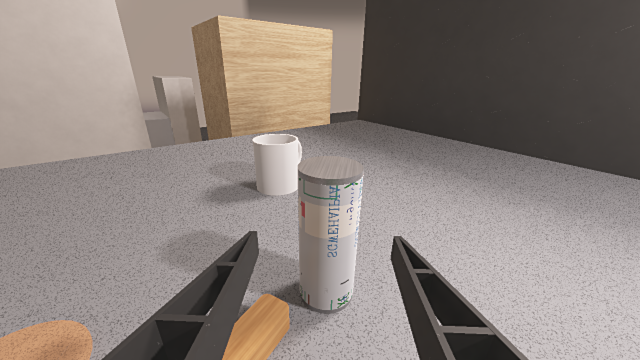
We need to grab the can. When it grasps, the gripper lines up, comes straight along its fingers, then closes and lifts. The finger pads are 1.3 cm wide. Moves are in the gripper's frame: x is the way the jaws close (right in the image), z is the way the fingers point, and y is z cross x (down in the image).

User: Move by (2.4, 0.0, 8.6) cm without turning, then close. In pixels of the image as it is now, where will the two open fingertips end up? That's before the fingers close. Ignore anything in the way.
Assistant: (315, 176) and (398, 178)

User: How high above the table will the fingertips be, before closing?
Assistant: 12.7 cm

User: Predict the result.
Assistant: A finger hits the can on the way in.
